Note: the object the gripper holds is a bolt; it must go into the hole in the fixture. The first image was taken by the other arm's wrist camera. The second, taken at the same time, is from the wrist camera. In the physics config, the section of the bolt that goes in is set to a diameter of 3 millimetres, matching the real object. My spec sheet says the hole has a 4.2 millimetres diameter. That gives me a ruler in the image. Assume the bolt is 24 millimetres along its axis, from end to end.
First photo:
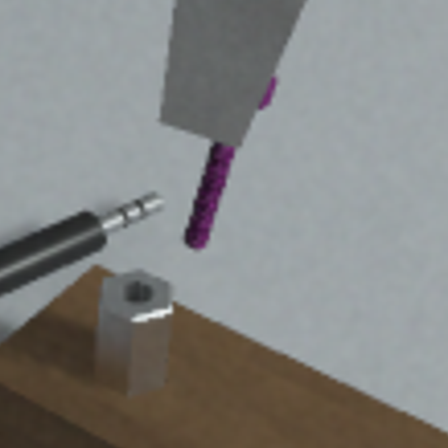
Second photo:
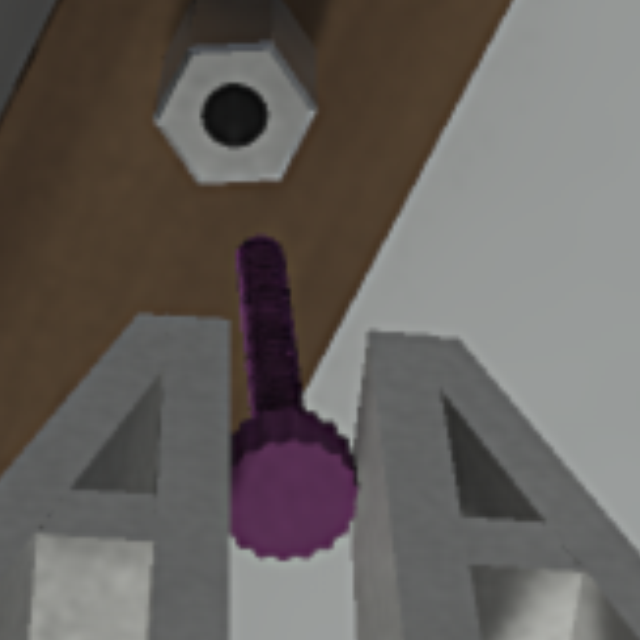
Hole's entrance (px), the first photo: (137, 292)
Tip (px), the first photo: (194, 243)
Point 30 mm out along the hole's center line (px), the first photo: (152, 82)
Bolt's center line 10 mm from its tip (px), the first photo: (215, 173)
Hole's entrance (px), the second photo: (234, 115)
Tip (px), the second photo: (259, 255)
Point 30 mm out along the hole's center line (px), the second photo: (218, 308)
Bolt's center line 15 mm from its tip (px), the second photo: (276, 401)
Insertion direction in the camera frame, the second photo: [0.00, -0.22, 0.98]
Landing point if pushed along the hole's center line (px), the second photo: (261, 211)
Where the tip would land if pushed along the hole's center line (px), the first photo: (189, 290)
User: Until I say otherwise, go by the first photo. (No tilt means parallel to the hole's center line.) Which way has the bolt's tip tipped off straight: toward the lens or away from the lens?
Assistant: Toward the lens, by 3.7°.
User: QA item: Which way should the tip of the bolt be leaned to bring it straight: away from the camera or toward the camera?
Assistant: The tip should be leaned 3.7° away from the camera.
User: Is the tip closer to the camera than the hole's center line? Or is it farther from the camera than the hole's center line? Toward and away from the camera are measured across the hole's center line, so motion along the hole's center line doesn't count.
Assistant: Farther
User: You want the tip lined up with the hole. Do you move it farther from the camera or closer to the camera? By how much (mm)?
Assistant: 1.2 mm closer
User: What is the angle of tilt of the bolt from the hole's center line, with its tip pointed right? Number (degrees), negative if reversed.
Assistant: -9.3
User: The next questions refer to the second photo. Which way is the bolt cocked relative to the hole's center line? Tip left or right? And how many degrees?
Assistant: 4.8 degrees left
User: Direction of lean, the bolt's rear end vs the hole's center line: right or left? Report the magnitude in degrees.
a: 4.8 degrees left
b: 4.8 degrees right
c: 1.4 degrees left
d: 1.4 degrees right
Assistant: b
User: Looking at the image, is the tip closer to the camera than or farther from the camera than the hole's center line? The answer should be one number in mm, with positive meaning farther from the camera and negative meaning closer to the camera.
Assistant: 6.1
